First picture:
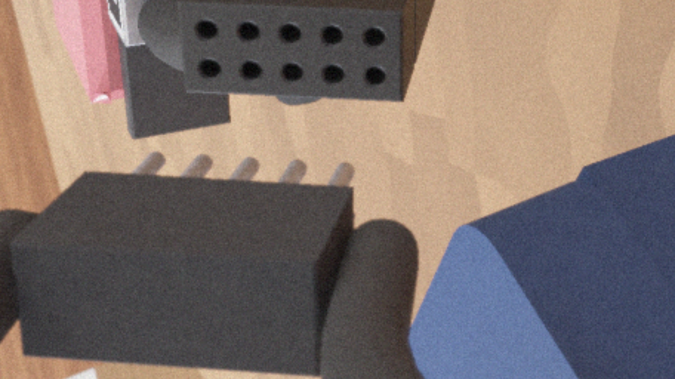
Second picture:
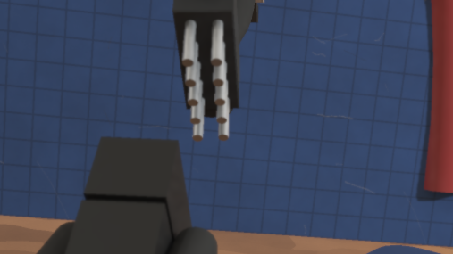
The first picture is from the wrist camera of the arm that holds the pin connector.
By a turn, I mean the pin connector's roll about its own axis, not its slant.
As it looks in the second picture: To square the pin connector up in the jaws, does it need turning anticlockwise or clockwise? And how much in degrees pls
0°

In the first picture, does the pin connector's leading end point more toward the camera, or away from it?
Away
